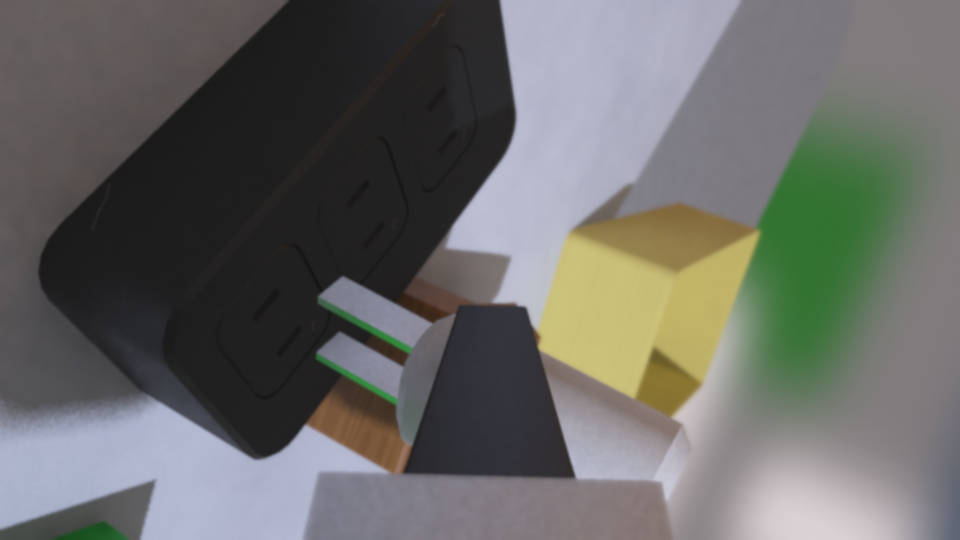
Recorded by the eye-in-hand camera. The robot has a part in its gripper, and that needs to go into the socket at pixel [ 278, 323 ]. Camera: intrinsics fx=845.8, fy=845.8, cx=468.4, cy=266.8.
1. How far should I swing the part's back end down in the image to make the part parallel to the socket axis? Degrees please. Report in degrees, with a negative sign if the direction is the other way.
-2
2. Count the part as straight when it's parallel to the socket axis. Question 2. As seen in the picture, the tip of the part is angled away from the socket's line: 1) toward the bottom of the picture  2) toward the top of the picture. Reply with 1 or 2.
2
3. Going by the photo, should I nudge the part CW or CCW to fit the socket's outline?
Nudge it 21° CCW.
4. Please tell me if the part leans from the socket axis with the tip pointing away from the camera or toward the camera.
Toward
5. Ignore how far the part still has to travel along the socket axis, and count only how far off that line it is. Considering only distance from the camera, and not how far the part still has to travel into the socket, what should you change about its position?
Move it farther from the camera
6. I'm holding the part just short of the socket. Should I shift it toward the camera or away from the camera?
I should shift it away from the camera.
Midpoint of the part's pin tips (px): [327, 317]
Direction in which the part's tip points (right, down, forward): [-0.85, -0.42, 0.32]
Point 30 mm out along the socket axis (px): [412, 392]
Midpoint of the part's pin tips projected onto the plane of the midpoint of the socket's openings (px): [262, 285]
